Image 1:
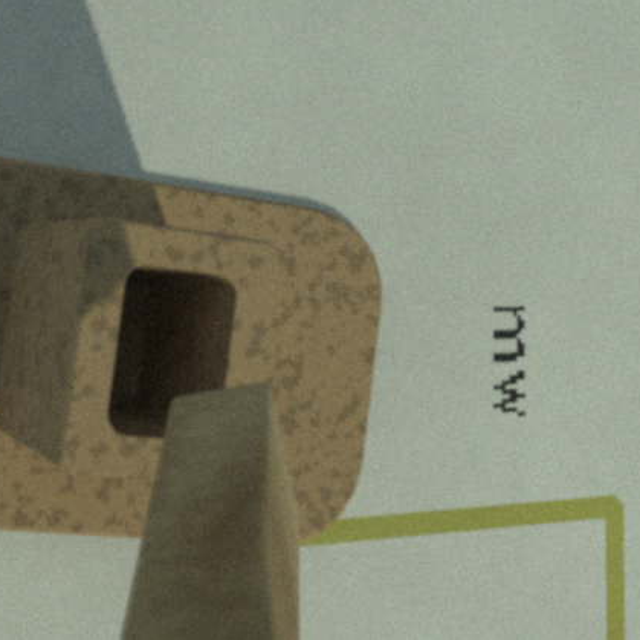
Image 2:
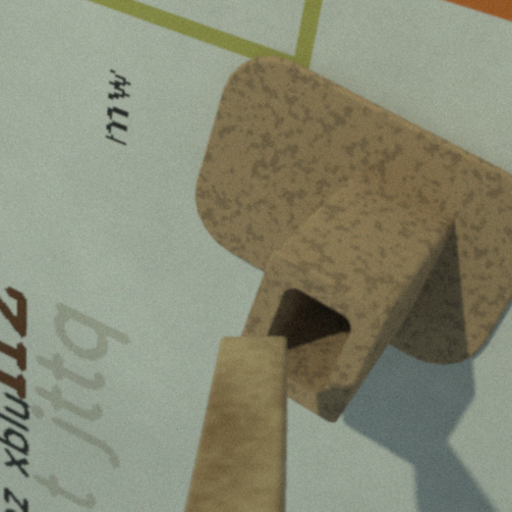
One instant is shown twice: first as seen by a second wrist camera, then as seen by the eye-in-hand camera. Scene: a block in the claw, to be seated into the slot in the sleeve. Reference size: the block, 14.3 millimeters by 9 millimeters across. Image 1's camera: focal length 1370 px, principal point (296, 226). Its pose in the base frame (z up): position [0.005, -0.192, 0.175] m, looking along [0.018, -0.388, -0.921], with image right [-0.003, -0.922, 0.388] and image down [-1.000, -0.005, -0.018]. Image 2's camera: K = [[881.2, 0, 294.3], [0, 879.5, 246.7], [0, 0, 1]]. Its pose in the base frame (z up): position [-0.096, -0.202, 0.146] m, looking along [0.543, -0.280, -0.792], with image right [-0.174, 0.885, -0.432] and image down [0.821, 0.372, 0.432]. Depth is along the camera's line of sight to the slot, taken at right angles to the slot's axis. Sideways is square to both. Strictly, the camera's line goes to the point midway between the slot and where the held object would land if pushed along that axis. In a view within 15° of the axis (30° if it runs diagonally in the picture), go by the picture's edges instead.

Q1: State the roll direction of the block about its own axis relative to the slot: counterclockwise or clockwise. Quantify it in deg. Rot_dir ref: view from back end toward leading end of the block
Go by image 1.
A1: Counterclockwise, 22°

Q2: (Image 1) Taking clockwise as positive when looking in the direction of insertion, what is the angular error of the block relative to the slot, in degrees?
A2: -22°

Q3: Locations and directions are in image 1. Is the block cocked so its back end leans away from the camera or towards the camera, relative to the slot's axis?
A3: Towards

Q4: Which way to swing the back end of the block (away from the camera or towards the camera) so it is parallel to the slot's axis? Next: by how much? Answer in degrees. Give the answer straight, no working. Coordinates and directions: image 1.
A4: Away, 16°

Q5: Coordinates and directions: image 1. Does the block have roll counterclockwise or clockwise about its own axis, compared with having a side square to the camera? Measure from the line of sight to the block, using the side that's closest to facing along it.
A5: Counterclockwise

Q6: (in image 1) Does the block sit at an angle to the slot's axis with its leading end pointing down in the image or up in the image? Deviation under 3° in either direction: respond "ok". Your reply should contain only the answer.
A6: Up

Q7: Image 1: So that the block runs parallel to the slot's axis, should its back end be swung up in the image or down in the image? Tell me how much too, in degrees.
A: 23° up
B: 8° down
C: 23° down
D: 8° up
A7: A
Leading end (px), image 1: (236, 461)
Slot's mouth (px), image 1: (173, 354)
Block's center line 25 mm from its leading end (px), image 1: (221, 615)
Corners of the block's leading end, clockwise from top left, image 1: (170, 396), (270, 378), (300, 523), (203, 540)
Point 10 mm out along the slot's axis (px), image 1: (204, 361)
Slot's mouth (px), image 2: (304, 341)
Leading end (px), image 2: (254, 383)
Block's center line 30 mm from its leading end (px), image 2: (242, 504)
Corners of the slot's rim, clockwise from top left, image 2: (287, 282), (355, 321), (319, 397), (257, 359)
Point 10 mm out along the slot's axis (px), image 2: (276, 375)
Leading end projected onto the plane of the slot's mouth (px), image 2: (319, 306)
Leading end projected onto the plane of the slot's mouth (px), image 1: (162, 431)
